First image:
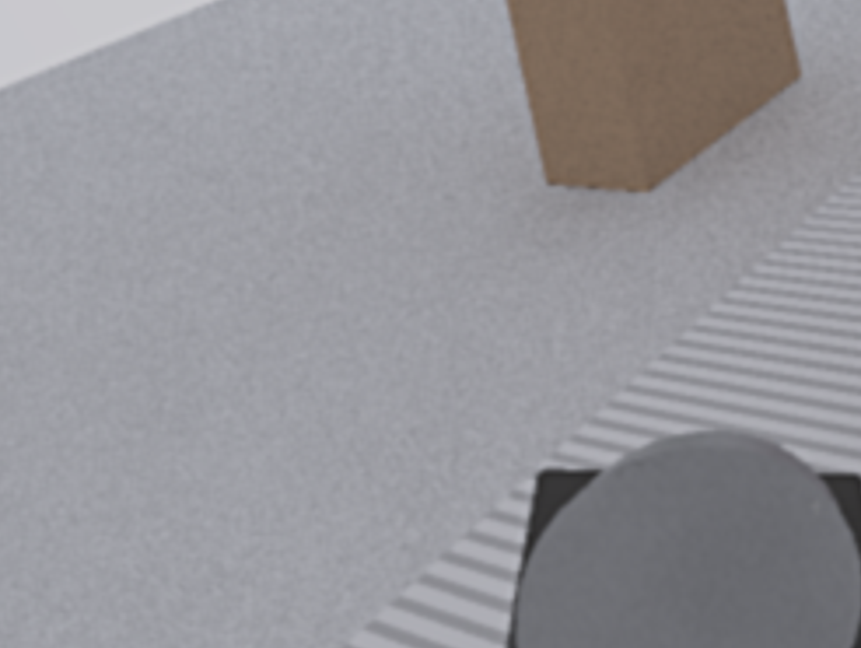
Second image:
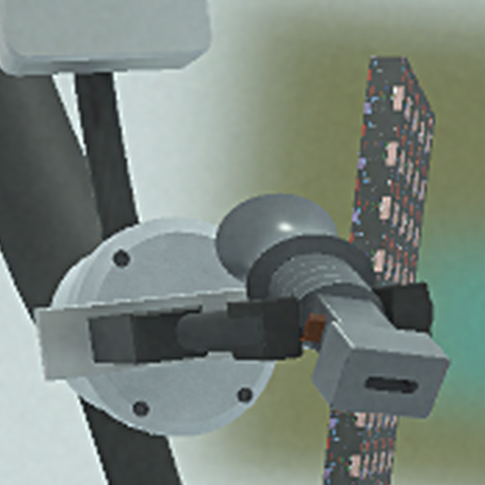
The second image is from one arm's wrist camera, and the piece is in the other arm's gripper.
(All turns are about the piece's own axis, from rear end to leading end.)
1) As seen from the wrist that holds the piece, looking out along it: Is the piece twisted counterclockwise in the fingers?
yes

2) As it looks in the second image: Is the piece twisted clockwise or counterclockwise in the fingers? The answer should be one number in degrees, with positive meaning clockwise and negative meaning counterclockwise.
12.8

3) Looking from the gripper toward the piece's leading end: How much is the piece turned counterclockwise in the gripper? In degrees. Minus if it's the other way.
12.8

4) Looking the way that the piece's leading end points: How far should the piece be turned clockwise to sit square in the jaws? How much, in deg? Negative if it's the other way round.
12.8
